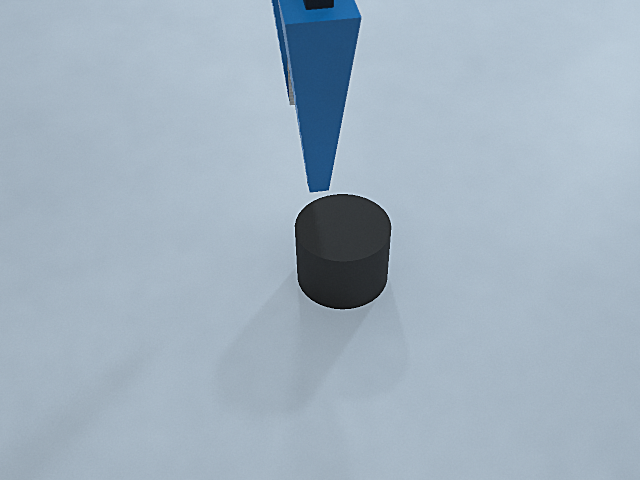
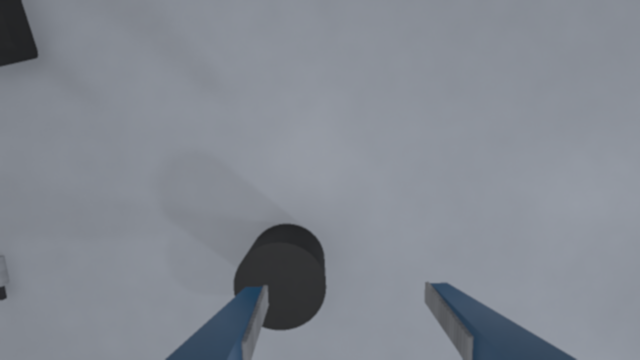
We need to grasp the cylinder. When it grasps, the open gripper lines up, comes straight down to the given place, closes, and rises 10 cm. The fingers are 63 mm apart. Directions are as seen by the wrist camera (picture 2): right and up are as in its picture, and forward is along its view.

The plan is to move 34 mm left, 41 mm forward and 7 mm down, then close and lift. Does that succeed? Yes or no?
Yes
